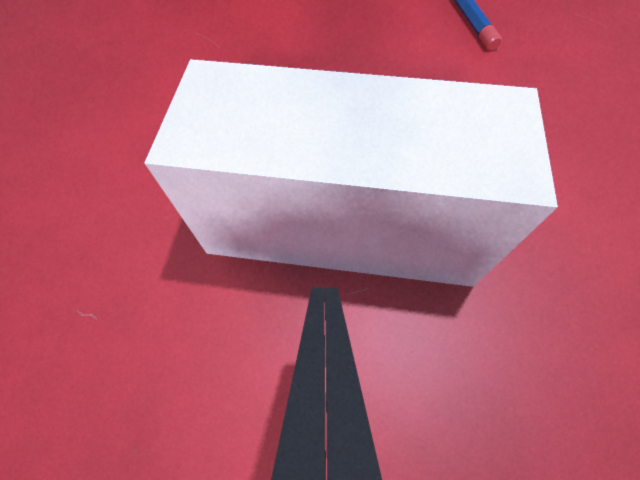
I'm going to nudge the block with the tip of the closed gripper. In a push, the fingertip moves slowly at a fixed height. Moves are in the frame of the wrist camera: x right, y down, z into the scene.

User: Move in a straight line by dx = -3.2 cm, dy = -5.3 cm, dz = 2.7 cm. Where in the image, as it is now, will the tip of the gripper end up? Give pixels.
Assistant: (240, 155)

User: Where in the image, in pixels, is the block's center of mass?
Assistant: (345, 184)

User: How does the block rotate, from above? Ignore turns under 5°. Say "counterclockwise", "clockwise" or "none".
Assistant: clockwise

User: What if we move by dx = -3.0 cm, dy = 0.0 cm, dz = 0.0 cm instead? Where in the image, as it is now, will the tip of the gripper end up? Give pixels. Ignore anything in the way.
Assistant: (226, 308)

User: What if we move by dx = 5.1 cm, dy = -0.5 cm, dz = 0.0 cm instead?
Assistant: (491, 293)

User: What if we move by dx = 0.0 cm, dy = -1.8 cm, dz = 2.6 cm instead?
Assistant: (323, 248)

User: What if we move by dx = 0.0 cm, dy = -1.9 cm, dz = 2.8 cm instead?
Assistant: (323, 245)
